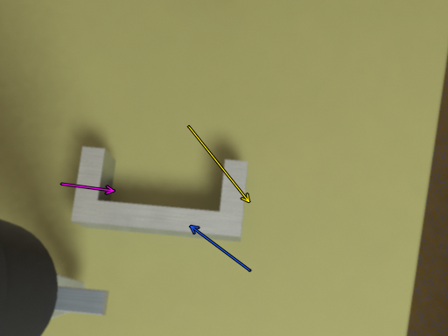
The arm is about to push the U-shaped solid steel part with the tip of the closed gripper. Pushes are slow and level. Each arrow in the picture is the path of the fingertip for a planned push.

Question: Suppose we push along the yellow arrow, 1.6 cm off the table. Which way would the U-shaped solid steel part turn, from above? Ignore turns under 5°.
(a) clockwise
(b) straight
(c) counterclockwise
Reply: a

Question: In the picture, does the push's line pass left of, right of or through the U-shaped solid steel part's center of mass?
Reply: Right of it

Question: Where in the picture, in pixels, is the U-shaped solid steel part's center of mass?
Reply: (162, 206)

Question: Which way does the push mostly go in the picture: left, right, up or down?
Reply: down

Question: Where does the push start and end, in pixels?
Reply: From (188, 126) to (248, 201)
